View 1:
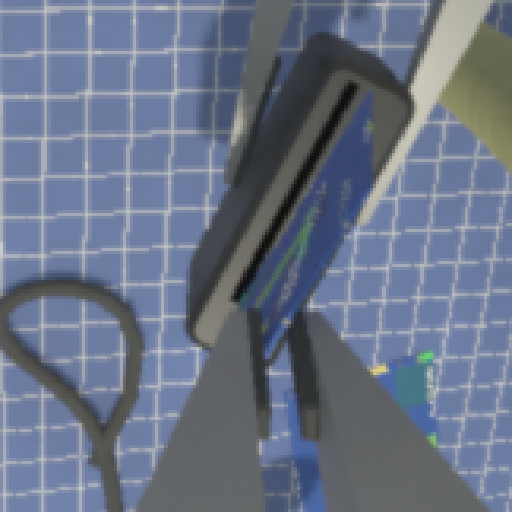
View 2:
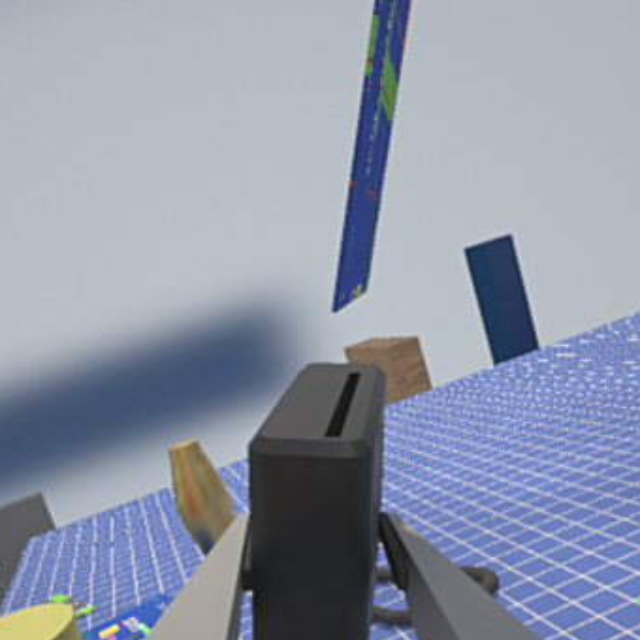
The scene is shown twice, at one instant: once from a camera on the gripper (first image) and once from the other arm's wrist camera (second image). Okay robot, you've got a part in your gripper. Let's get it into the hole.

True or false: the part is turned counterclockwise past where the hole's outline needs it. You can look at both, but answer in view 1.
False

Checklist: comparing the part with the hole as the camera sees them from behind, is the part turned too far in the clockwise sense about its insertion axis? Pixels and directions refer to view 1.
Yes

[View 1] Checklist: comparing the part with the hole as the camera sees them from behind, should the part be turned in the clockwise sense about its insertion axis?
No

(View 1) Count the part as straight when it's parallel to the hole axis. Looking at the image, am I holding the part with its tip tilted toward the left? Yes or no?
No

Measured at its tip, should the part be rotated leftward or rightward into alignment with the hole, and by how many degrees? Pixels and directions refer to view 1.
Leftward, 7°

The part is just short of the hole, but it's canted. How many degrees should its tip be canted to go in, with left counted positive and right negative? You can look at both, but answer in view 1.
+7°

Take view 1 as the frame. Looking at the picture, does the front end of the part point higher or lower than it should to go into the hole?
lower

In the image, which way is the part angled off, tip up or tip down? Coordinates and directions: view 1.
Tip down

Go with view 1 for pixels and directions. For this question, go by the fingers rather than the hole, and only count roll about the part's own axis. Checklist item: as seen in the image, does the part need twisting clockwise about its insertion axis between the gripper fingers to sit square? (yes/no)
No

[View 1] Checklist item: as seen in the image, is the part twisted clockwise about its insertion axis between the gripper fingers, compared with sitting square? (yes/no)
Yes

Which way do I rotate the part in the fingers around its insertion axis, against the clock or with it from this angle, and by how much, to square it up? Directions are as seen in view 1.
Against the clock, 29°

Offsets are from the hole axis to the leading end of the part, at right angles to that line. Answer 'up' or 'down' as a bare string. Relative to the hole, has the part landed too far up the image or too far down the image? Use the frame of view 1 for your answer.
up

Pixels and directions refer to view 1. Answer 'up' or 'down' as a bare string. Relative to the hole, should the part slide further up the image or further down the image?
down
